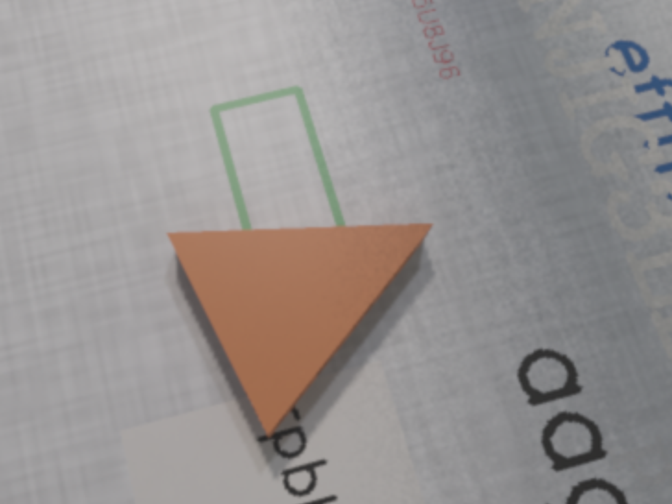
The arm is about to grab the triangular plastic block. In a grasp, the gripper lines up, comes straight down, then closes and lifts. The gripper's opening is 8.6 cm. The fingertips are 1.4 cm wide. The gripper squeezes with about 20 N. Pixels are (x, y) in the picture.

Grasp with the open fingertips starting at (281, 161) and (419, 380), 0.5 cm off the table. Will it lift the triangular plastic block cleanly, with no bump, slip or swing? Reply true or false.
true
